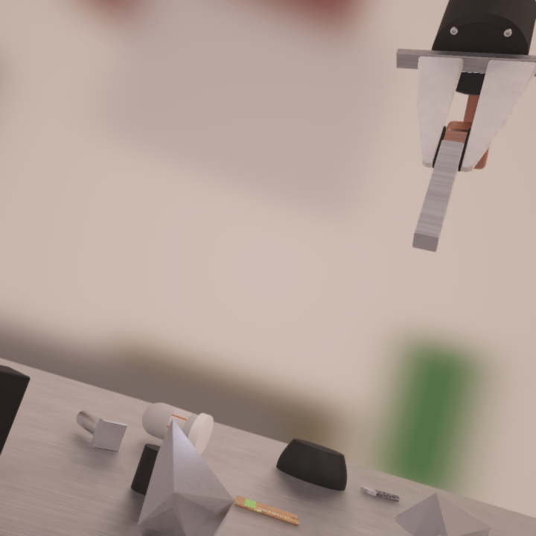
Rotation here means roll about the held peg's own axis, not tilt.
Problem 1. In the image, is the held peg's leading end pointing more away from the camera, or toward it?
toward
